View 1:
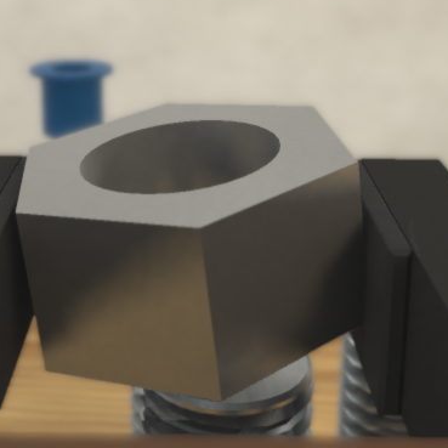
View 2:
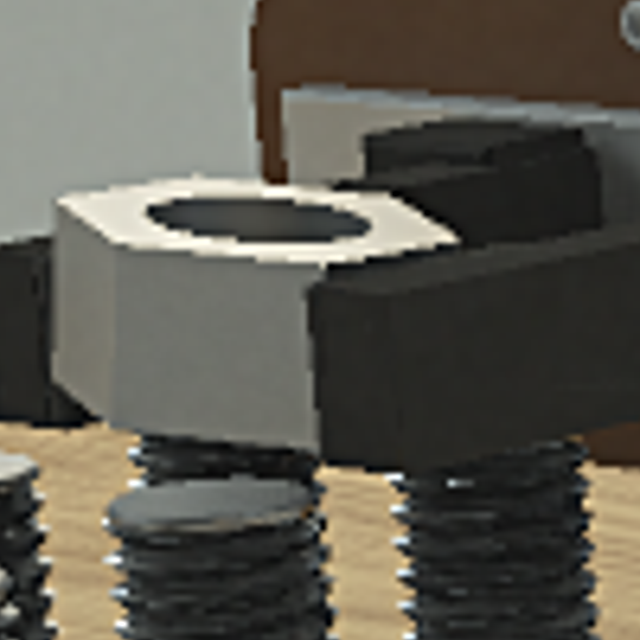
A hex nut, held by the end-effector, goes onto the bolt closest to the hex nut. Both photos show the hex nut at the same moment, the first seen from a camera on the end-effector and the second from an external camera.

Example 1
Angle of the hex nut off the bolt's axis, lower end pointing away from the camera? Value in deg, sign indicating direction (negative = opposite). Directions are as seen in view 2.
4
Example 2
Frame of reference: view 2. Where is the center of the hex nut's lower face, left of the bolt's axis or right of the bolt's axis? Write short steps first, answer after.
Lower end at [252, 402], bolt at [209, 497]
Gap along the axis ≈ 8.5 mm
Pushed straight on, it lands at [261, 494]
Its miss has a component of 51.8 px right
Scale that way ≈ 11.02 px/mm
Offset = 51.8 / 11.02 = 4.7 mm
So: Right
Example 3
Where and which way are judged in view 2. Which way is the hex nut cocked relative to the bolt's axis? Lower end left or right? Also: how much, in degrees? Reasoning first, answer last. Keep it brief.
Lower end at [252, 402]
10 mm back along its center line: [256, 295]
If it were straight, that would be at [242, 294]
The difference has a component of 13.3 px right
At about 11.13 px/mm, that's 13.3 / 11.13 = 1.2 mm
Its rear end leans asin(1.2 / 10) = 7° that way, so its lower end points left
So: Left, 7 degrees
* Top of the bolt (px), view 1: [227, 357]
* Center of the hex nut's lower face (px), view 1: [199, 301]
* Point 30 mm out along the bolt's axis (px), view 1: [231, 99]
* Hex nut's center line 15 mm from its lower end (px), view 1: [181, 171]
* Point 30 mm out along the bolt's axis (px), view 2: [178, 171]
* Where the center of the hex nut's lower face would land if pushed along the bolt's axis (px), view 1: [198, 373]
